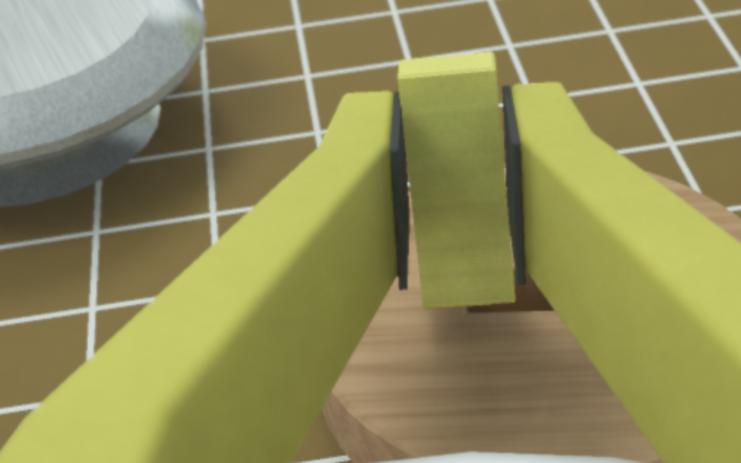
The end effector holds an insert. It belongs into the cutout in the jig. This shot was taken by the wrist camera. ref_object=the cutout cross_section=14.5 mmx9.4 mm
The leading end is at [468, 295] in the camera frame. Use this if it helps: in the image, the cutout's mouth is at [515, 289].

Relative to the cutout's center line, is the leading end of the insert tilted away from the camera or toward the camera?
Toward
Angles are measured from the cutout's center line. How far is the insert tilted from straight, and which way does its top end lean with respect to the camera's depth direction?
15 degrees, top end away from the camera
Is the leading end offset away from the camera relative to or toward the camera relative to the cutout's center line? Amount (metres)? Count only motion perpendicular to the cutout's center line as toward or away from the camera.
Toward, 0.005 m
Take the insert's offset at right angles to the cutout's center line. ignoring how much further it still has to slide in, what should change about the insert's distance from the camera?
make it farther
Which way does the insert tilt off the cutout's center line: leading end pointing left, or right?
Right
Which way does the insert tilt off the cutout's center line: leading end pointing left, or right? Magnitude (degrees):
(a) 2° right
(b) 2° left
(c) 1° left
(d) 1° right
a
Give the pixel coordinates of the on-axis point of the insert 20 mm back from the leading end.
[456, 162]
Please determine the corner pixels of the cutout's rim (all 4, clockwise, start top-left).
[465, 270], [564, 266], [568, 309], [465, 312]
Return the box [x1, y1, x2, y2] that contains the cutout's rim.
[465, 266, 568, 312]
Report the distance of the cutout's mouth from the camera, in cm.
20.7 cm
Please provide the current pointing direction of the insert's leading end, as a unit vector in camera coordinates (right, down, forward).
[0.11, 0.93, 0.35]
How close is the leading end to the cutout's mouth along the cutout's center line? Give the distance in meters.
0.004 m
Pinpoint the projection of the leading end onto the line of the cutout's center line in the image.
[514, 270]
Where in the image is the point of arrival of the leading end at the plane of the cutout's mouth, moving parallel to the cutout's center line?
[470, 314]
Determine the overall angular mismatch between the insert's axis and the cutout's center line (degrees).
15°
